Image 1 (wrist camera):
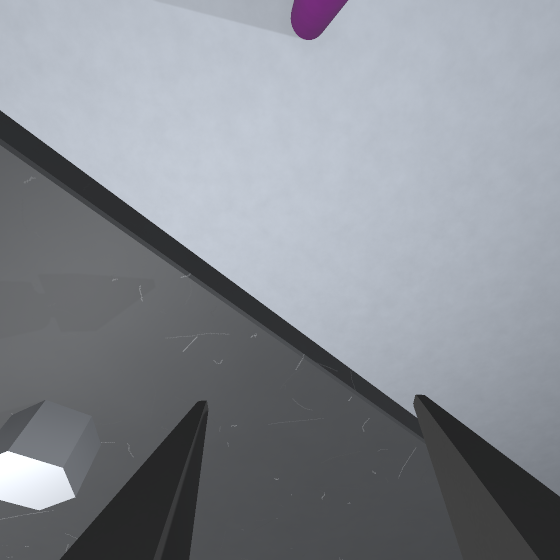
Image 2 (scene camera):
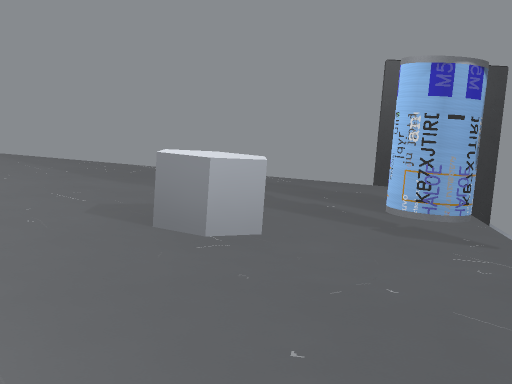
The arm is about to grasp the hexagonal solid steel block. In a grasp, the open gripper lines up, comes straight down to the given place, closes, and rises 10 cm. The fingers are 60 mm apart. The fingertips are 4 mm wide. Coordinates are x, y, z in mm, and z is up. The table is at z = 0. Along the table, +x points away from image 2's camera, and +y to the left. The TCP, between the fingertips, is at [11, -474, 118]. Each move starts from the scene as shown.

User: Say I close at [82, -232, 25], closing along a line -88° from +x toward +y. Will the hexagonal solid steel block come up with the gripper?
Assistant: No

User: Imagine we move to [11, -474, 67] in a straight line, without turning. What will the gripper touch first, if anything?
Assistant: Nothing

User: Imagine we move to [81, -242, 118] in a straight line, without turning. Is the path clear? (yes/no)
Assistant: yes

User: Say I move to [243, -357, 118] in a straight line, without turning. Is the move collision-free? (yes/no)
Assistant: no

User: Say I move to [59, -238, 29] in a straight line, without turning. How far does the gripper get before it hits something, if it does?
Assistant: About 220 mm

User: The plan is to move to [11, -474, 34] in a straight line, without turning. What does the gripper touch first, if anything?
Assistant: Nothing
